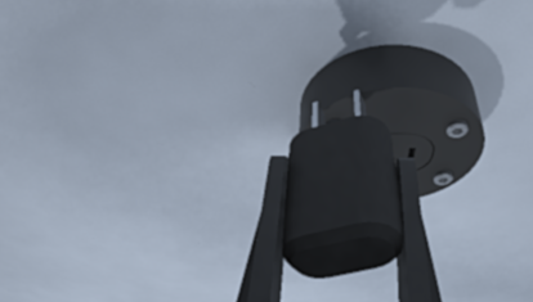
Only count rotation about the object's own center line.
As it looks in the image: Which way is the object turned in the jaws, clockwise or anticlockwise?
anticlockwise
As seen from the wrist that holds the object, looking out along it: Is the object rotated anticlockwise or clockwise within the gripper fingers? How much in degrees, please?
20.4° anticlockwise
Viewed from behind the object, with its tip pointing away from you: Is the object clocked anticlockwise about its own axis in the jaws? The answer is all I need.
yes
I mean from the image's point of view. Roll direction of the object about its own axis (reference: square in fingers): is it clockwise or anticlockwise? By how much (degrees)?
20.4° anticlockwise
